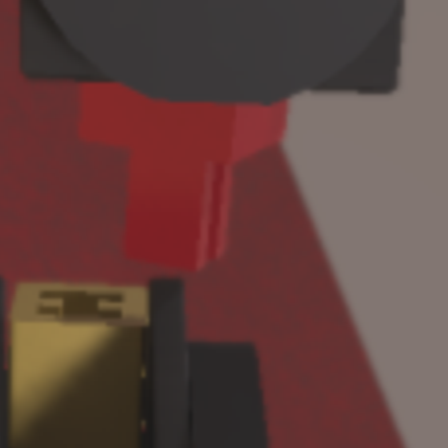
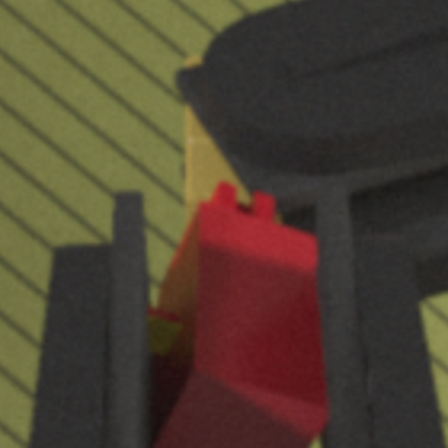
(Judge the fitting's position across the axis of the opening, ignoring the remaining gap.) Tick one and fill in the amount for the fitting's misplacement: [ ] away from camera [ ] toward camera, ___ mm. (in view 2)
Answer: Toward camera, 6.2 mm
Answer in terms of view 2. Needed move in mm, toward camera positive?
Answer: -6.2 mm
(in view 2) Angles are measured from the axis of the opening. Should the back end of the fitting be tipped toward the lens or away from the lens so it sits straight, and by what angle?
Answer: Away from the lens, 2.4°
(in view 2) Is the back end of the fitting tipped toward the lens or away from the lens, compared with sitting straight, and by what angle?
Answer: Toward the lens, 2.4°
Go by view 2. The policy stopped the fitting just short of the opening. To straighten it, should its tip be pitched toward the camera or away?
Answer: Its tip should be pitched toward the camera.
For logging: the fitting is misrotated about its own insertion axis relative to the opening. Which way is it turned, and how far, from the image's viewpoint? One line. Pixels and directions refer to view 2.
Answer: clockwise 21.5 degrees
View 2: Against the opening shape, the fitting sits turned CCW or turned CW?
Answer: CW
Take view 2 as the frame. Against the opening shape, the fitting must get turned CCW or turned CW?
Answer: CCW
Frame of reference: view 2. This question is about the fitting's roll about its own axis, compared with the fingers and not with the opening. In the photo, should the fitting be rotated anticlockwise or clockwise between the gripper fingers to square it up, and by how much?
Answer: It should be rotated 23.2° anticlockwise between the fingers.
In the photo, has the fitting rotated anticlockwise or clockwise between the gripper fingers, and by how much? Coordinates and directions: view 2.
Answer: It has rotated 23.2° clockwise between the fingers.
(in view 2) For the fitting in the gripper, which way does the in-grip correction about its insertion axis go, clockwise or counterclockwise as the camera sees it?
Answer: counterclockwise
